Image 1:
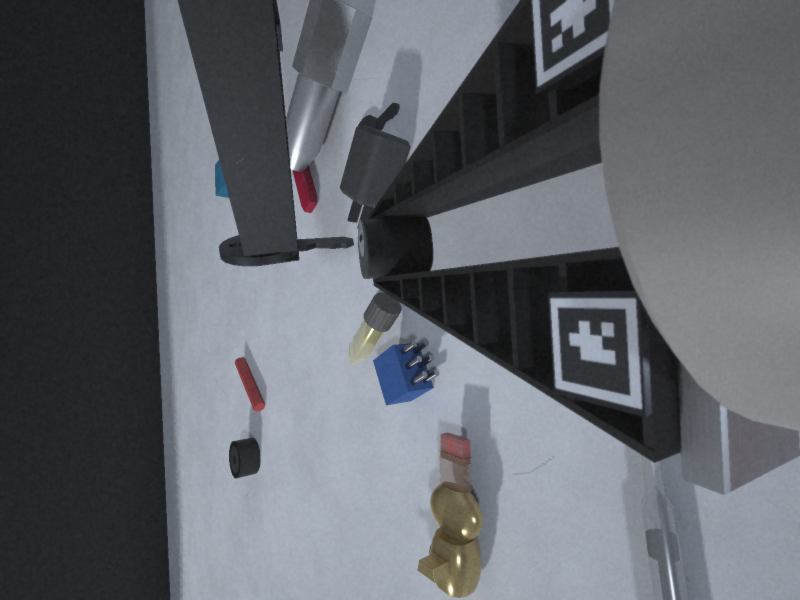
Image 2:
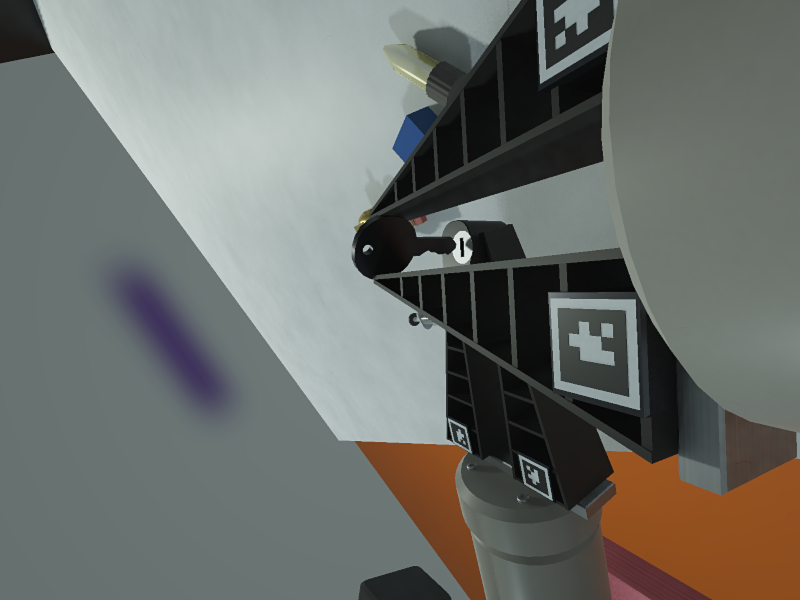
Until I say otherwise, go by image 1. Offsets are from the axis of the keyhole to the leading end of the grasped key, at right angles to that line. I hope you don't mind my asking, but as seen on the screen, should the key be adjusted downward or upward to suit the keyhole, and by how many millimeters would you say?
Upward, 1 mm

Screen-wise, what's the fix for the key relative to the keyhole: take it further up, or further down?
Take it further up on the screen.

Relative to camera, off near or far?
Far

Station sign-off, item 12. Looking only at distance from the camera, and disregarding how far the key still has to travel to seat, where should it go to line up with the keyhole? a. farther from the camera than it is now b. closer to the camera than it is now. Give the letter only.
b

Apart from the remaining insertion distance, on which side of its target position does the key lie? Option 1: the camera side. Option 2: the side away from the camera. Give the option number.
2
